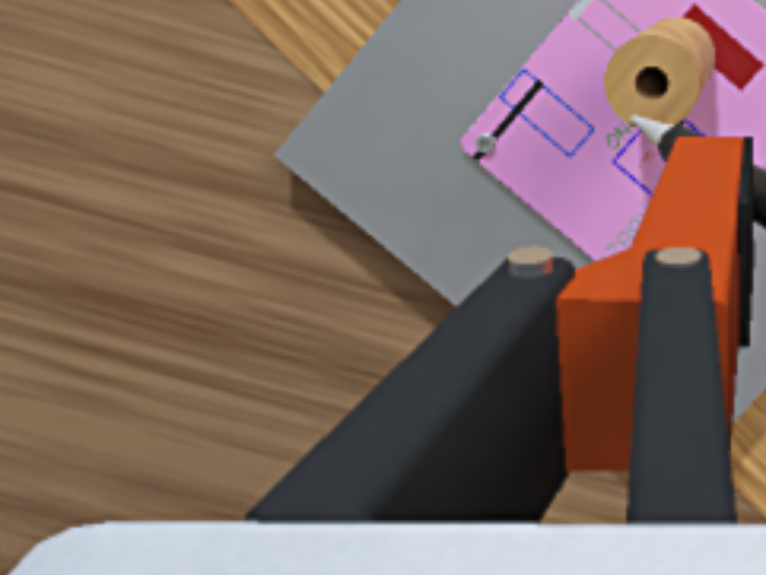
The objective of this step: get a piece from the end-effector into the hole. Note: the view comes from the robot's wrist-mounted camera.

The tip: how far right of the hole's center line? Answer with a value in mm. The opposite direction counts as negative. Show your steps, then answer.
Tip at [632, 118], hole at [651, 83]
Gap along the axis ≈ 0.4 mm
Pushed straight in, it lands at [633, 118]
Its miss has a component of 19.3 px left
Scale that way ≈ 4.76 px/mm
Offset = 19.3 / 4.76 = 4.1 mm
So: -4.1

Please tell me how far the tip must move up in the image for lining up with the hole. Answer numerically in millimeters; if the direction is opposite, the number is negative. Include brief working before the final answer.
Tip at [632, 118], hole at [651, 83]
Gap along the axis ≈ 0.4 mm
Pushed straight in, it lands at [633, 118]
Its miss has a component of 35.0 px down in the image
Scale that way ≈ 4.73 px/mm
Offset = 35.0 / 4.73 = 7.4 mm
So: 7.4

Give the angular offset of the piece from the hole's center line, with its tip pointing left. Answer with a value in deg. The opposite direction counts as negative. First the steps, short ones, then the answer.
Tip at [632, 118]
50 mm back along its center line: [696, 157]
If it were straight, that would be at [598, 159]
The difference has a component of 96.3 px right
At about 5.78 px/mm, that's 96.3 / 5.78 = 16.7 mm
Its back end leans asin(16.7 / 50) = 20° that way, so its tip points left
So: 20

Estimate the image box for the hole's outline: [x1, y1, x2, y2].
[634, 66, 668, 100]

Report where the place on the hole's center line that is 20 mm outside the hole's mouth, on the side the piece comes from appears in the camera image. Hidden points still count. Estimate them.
[641, 94]

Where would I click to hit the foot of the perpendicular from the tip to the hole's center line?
[651, 83]
